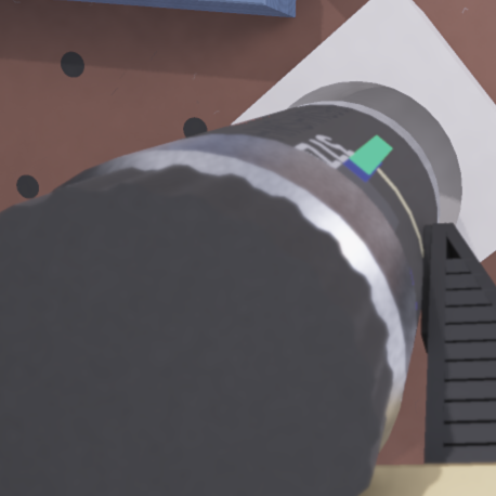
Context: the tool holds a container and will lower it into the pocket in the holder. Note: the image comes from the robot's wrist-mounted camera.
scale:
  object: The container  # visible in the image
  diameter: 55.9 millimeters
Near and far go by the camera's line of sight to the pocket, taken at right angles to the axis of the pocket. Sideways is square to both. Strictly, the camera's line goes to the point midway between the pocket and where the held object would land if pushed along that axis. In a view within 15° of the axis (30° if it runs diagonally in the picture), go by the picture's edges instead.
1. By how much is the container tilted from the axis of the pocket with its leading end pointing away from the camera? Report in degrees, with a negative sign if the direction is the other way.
1
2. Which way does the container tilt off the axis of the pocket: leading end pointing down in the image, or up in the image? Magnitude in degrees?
up, 6°
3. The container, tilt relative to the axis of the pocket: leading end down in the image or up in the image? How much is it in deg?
up, 6°
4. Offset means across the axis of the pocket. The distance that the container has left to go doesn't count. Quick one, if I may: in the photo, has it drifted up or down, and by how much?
Down, 2 mm
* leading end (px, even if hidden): [338, 204]
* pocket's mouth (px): [357, 188]
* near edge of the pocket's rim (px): [450, 141]
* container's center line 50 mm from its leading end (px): [286, 260]
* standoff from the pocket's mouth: 21 mm
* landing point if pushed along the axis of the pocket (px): [357, 194]
